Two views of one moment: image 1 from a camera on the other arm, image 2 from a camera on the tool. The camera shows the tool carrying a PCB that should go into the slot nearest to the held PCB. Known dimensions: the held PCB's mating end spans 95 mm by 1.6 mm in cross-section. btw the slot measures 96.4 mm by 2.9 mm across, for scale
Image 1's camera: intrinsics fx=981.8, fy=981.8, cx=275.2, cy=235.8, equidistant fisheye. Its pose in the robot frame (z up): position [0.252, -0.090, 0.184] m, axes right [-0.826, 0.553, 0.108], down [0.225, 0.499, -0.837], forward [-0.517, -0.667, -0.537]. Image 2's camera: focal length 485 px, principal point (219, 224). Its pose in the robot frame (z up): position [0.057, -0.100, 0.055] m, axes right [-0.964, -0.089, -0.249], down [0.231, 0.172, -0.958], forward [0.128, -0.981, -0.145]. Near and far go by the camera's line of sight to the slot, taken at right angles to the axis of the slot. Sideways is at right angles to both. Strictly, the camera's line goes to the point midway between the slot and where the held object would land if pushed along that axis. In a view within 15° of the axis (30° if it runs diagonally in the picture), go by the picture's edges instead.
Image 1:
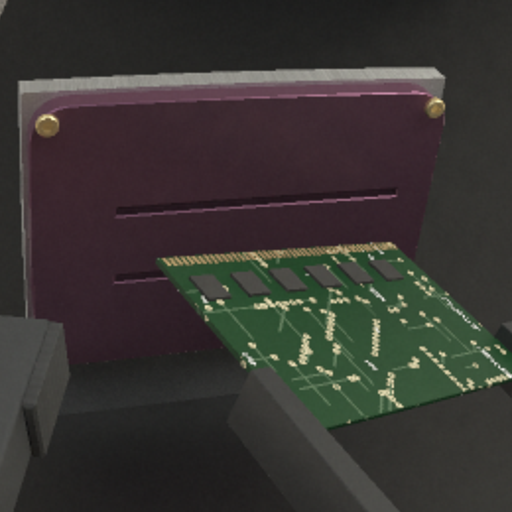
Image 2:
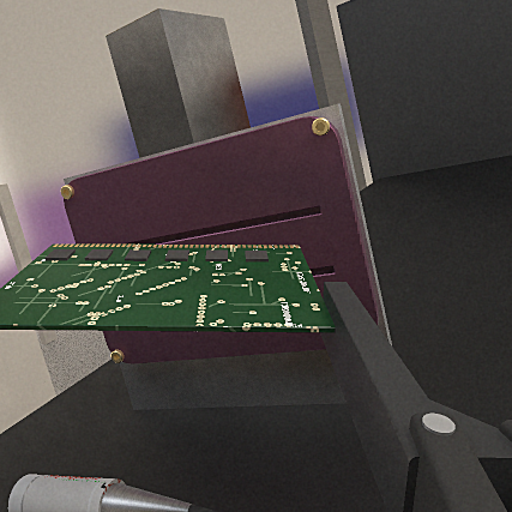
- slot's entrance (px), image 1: (262, 201)
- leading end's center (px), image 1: (285, 251)
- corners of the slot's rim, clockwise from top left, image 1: (120, 208), (394, 188), (392, 196), (120, 216)
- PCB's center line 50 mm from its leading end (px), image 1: (392, 358)
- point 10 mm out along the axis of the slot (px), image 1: (272, 217)
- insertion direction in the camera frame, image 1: [-0.31, -0.54, 0.78]
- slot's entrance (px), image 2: (213, 230)
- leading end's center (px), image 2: (175, 246)
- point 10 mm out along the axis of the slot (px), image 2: (204, 236)
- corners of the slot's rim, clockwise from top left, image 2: (124, 244), (316, 207), (317, 214), (126, 249)
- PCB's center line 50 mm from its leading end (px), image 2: (156, 299)
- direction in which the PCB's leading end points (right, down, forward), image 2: [0.02, -0.26, 0.96]
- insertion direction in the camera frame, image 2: [0.35, -0.23, 0.91]
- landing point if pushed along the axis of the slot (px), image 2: (205, 227)
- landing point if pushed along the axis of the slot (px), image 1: (254, 196)
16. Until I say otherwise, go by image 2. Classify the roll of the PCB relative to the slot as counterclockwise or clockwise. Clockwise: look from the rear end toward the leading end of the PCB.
clockwise
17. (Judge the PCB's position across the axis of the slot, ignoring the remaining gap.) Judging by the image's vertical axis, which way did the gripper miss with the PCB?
Up
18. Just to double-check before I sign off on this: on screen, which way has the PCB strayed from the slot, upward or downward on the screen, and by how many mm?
Upward, 1.2 mm
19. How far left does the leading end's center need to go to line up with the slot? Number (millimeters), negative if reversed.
-3.4
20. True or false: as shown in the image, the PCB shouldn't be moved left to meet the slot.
True
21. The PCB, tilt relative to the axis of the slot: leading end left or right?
left
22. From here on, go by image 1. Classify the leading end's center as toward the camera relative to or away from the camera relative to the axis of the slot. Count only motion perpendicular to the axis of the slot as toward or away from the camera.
toward
